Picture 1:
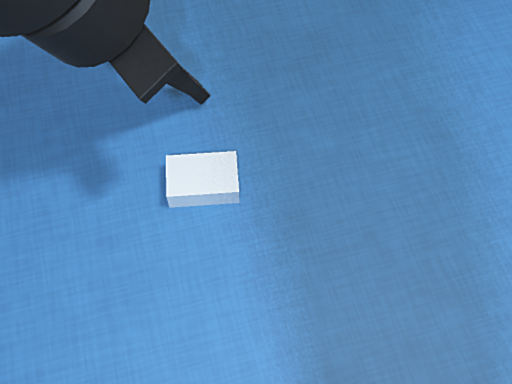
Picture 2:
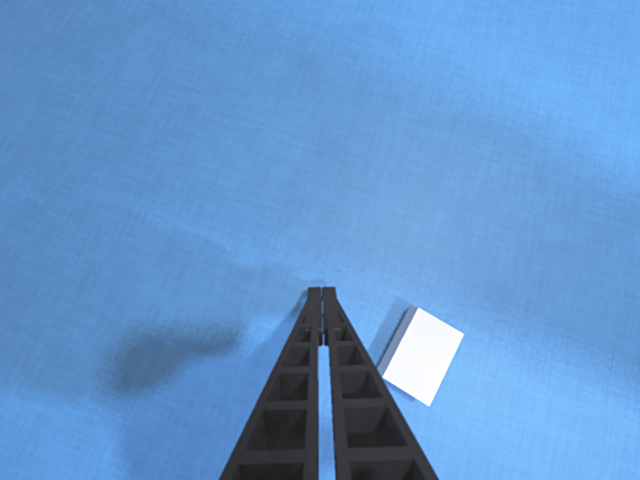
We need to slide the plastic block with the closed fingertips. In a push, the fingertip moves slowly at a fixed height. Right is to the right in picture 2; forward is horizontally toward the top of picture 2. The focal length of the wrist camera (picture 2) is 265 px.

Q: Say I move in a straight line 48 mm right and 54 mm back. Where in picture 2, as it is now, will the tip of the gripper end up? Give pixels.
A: (411, 395)

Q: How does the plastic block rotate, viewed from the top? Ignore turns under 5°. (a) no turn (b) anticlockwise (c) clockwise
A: b

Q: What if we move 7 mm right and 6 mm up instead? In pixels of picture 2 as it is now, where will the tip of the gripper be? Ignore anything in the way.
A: (335, 293)

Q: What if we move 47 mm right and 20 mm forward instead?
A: (403, 258)
